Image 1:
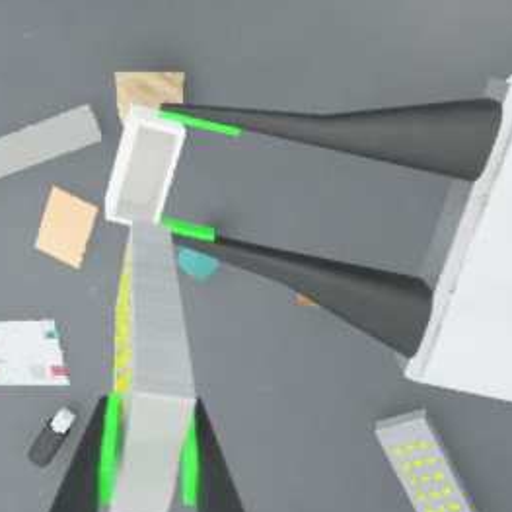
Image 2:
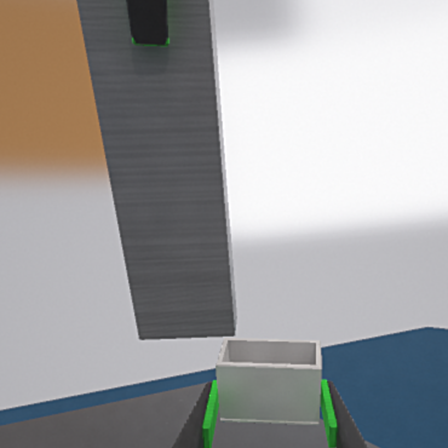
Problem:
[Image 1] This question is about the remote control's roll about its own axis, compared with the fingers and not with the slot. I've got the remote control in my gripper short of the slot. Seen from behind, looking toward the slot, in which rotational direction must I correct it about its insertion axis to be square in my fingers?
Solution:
Counter-clockwise
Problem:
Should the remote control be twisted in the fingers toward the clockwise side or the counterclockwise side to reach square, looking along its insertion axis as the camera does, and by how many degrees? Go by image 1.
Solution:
the counterclockwise side, 9 degrees
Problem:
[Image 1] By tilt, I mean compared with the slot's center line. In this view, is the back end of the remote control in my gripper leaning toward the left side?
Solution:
Yes
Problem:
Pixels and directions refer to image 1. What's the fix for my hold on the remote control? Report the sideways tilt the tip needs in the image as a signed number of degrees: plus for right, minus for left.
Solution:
-2°
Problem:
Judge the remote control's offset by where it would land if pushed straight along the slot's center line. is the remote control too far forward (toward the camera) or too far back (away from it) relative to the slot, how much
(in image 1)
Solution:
too far back, 27 mm
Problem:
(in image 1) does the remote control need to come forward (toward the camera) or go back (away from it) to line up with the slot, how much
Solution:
forward, 27 mm
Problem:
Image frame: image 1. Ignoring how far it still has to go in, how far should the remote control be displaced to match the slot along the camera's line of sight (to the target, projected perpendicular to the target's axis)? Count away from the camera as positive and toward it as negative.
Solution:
-27 mm
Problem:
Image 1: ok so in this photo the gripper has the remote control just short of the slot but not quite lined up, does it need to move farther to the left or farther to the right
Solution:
farther to the right
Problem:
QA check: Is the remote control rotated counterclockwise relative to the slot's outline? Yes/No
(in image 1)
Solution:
Yes
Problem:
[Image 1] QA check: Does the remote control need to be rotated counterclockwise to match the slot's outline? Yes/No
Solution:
No
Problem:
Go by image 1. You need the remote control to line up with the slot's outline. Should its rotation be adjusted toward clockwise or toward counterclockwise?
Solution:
It should be adjusted toward clockwise.
